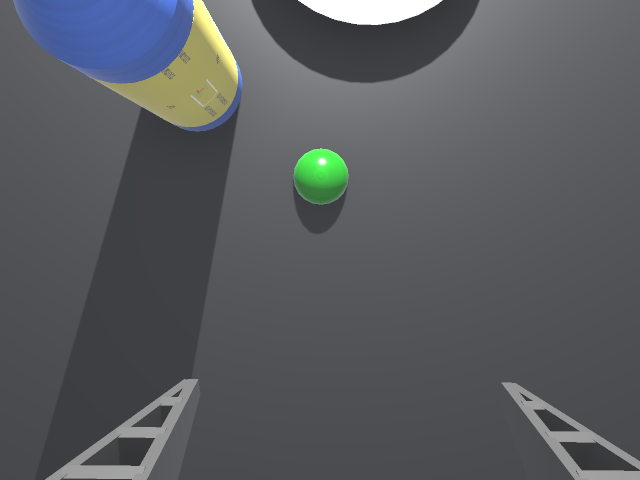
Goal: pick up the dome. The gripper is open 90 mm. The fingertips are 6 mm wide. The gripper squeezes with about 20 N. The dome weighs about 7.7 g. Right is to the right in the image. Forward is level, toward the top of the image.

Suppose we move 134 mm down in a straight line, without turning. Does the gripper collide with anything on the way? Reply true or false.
false
